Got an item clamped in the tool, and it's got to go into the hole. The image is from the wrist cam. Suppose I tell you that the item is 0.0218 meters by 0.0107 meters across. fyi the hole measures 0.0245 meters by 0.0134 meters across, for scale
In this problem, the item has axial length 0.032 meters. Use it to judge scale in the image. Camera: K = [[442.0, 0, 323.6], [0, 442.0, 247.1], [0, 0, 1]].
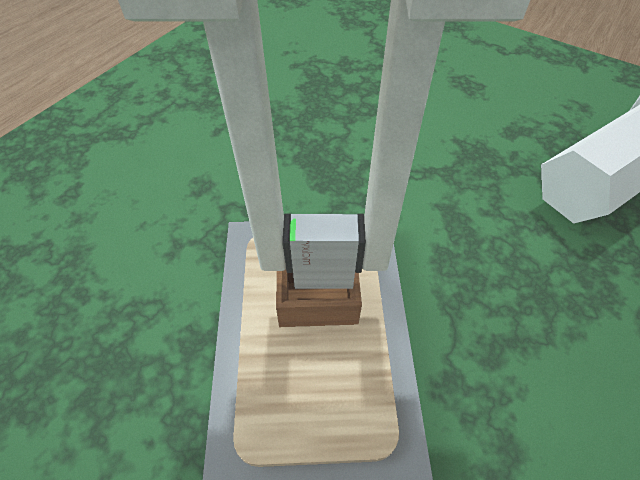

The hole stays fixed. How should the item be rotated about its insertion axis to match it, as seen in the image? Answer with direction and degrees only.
counterclockwise 3 degrees

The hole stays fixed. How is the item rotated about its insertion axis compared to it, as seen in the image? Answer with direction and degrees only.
clockwise 3 degrees

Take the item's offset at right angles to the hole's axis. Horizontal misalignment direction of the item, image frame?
right

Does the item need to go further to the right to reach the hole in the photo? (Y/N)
N

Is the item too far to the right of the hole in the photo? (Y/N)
Y
